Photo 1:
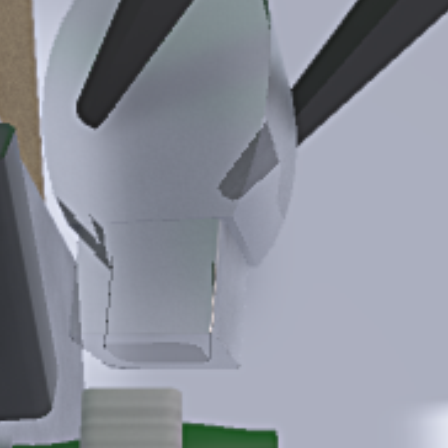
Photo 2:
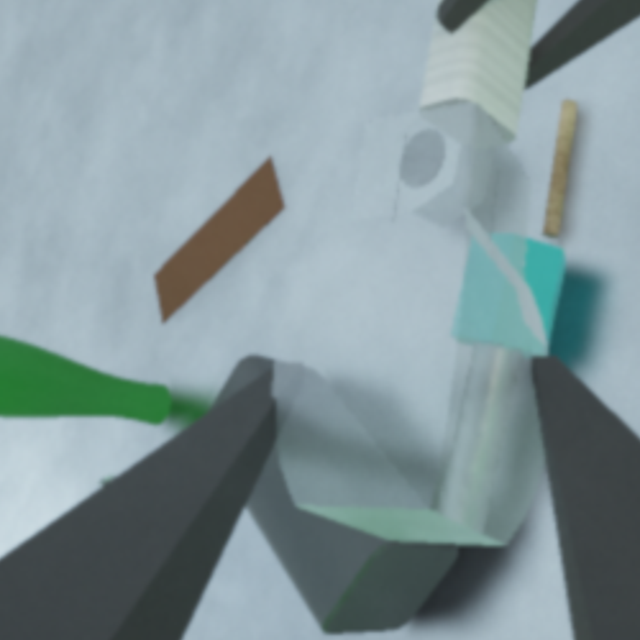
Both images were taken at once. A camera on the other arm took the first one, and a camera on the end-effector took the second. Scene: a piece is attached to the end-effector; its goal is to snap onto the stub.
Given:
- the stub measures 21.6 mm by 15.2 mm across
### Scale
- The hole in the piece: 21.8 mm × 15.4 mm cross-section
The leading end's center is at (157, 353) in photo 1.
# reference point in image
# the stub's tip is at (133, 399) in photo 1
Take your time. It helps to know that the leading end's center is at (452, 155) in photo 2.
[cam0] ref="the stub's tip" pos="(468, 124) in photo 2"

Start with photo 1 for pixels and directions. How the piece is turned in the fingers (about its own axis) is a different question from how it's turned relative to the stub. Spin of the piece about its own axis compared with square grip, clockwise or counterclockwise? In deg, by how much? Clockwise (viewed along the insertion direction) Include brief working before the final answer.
Across its leading end, its midline runs from (89, 353) to (229, 353)
Square in the fingers, that would run from (103, 360) to (217, 345)
So it's rolled about 22° counterclockwise
Answer: Counterclockwise, 22 degrees
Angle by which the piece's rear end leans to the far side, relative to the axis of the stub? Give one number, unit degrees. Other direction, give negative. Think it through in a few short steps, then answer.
Leading end at (157, 353)
50 mm back along its center line: (175, 138)
If it were straight, that would be at (159, 153)
The difference has a component of 17.7 px to the near side
At about 2.77 px/mm, that's 17.7 / 2.77 = 6.4 mm
Its rear end leans asin(6.4 / 50) = 7° that way, so its leading end points to the far side
Answer: -7
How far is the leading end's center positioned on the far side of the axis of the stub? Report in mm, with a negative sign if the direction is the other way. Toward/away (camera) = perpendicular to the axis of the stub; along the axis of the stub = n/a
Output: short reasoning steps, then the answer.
Photo 1: leading end at (157, 353), stub at (133, 399)
Photo 2: leading end at (452, 155), stub at (468, 124)
Let g be the gap along the axis, d the offset away from photo 1's camera, and s the offset to the right in photo 1
s ≈ 5.2 mm
In photo 1 it looks 10.2 mm out along the axis: 0.94 g - 0.34 d + 0.01 s = 10.2
In photo 2 it looks -2.2 mm across the axis (right is positive): -0.68 d - 0.73 s = -2.2
Solving: g = 9.9 mm, d = -2.3 mm
Answer: -2.3
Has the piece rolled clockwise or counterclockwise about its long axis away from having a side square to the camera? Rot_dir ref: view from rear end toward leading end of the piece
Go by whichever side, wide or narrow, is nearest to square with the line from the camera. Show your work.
Across its leading end, its midline runs from (89, 353) to (229, 353)
Square to the camera, that would run from (83, 346) to (230, 360)
So it's rolled about 19° clockwise
Answer: Clockwise
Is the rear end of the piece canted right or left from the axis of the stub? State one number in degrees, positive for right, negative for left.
4
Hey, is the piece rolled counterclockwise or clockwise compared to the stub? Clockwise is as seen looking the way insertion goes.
Clockwise
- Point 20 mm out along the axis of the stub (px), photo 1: (134, 315)
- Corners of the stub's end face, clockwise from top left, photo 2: (411, 109), (464, 94), (523, 140), (471, 151)
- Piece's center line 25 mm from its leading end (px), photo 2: (439, 259)
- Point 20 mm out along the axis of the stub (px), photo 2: (454, 209)
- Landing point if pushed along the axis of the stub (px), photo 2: (459, 112)
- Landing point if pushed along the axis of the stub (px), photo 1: (156, 396)
